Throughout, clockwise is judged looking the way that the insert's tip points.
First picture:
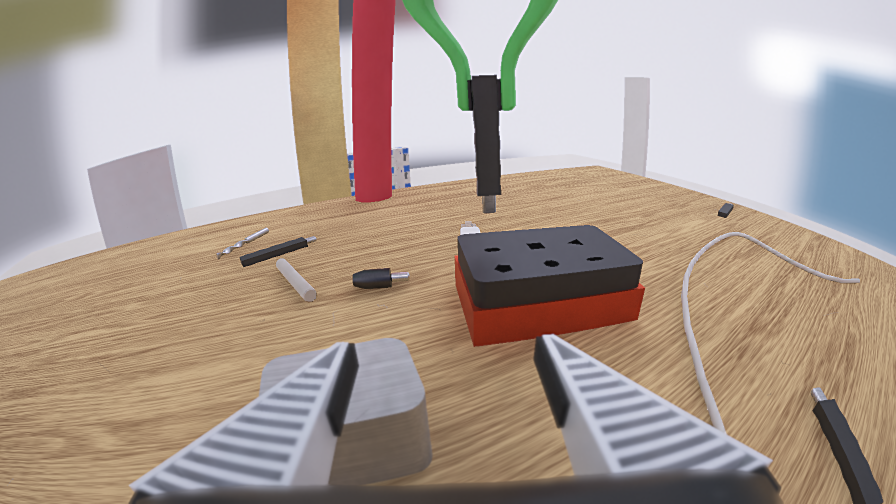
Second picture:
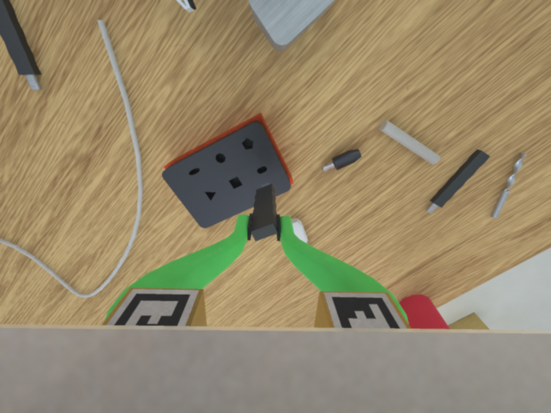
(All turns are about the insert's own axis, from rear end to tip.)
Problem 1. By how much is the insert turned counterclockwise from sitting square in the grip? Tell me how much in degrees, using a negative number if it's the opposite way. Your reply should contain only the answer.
+25
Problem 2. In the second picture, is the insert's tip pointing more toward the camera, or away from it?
Away
